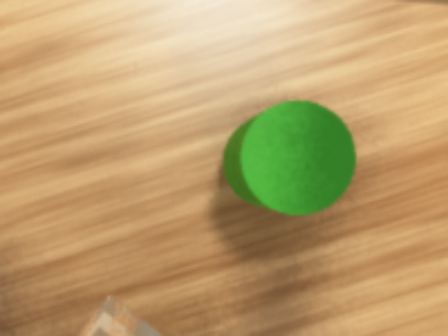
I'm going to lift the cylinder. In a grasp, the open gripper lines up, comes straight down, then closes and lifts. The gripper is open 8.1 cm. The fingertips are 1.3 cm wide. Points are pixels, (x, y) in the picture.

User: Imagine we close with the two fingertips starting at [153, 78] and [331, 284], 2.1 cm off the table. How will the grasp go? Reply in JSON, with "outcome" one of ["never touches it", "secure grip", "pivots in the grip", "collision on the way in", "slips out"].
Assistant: {"outcome": "secure grip"}
